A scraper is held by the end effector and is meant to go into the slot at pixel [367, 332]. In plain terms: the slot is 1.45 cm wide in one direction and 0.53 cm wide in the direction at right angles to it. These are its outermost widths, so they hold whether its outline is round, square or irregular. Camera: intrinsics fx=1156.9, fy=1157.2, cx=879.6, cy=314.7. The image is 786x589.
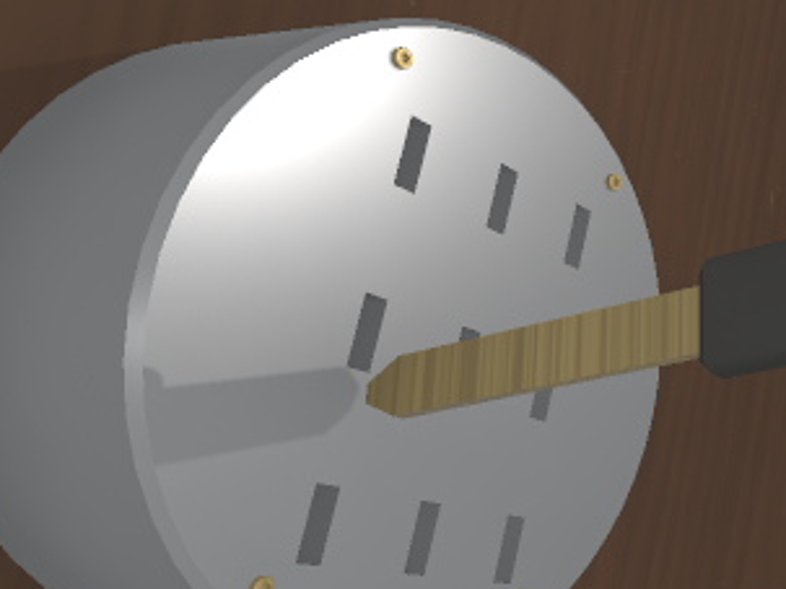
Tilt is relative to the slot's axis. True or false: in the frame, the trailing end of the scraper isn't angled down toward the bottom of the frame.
True
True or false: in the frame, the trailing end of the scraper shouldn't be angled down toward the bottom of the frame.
False
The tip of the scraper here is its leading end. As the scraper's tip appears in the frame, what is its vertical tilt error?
Tip tilted down
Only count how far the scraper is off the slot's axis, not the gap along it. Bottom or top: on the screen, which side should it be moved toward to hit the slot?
top
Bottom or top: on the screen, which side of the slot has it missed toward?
bottom
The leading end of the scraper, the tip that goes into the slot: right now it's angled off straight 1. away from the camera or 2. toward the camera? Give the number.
2
